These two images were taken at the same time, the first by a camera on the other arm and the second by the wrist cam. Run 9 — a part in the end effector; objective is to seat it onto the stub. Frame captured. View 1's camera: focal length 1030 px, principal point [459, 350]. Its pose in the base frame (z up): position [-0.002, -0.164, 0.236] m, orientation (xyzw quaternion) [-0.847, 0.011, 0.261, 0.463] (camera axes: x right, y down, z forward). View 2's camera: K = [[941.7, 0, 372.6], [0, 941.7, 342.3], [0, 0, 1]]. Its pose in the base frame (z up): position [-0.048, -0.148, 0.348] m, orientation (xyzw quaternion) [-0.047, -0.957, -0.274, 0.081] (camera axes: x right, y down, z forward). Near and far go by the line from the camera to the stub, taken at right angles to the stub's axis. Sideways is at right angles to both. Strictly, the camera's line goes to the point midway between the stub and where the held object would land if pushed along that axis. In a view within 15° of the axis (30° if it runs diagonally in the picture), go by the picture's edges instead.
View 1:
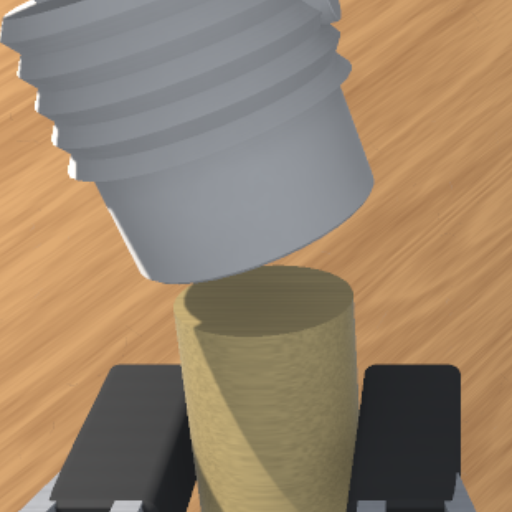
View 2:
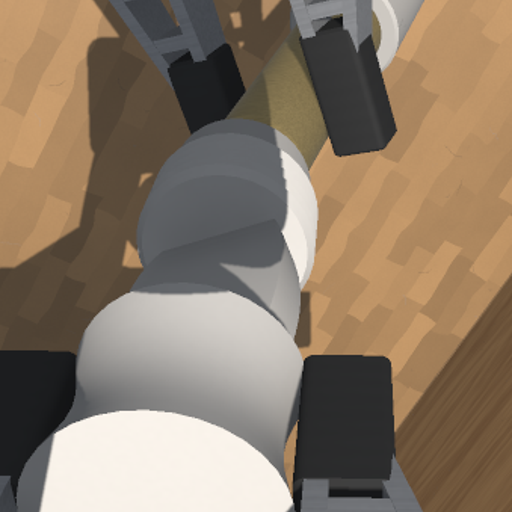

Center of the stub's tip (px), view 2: [257, 160]
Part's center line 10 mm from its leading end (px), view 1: [208, 107]
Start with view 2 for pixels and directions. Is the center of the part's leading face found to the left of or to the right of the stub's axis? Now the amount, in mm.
0.0 mm
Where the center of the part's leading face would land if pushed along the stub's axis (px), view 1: [264, 298]
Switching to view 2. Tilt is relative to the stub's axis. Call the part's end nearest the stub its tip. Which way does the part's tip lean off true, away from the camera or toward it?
Away
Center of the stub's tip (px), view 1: [264, 298]
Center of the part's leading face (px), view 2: [242, 184]
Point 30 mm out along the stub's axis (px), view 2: [180, 277]
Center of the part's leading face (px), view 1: [257, 222]
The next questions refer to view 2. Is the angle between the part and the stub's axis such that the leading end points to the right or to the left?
Left
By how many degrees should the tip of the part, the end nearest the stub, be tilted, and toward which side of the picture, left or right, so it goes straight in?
8° to the right
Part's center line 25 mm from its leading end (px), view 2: [221, 266]
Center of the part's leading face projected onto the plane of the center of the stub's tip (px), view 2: [257, 160]
